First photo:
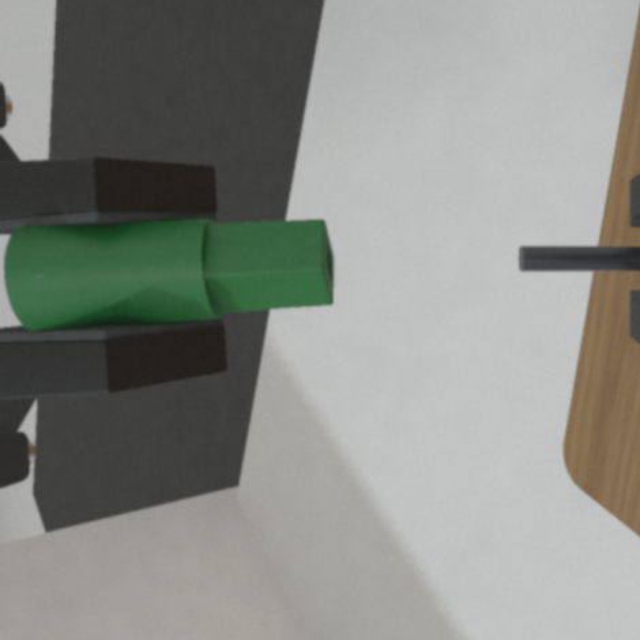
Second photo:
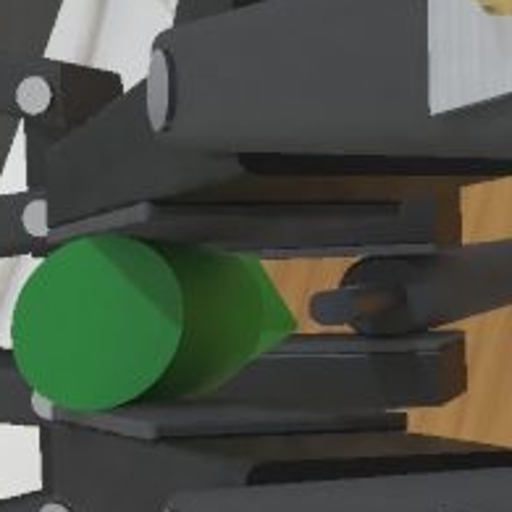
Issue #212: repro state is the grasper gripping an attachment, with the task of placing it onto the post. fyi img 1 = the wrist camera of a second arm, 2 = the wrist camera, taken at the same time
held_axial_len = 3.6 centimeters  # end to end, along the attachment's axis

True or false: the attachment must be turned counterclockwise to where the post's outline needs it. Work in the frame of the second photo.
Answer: False
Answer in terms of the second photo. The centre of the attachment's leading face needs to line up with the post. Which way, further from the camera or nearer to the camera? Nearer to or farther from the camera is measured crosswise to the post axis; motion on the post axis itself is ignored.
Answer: Nearer
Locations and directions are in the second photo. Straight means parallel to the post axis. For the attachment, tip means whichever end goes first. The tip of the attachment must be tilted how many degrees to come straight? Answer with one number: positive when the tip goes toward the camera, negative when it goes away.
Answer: +3°
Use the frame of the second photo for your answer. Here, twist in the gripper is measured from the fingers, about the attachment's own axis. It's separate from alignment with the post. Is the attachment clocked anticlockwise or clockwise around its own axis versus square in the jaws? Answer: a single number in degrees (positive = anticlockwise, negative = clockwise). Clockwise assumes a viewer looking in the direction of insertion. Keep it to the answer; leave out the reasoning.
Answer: 31
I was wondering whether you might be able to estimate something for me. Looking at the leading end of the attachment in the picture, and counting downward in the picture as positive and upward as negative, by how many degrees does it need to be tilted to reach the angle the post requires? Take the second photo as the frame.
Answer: -3°
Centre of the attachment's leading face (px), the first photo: (329, 262)
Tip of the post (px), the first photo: (520, 258)
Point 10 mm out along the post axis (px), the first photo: (450, 258)
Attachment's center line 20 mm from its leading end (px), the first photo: (167, 271)
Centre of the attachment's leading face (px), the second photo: (235, 319)
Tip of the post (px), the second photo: (332, 308)
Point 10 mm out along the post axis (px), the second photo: (305, 313)
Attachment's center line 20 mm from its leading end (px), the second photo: (165, 321)
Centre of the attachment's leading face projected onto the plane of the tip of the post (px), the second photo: (316, 303)
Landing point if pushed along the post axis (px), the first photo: (522, 262)
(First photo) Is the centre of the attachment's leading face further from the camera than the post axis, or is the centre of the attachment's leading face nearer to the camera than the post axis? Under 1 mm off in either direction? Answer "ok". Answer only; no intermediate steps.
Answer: Nearer
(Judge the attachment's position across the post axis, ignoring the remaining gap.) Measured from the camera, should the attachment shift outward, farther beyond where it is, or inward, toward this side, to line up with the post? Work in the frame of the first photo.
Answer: Outward
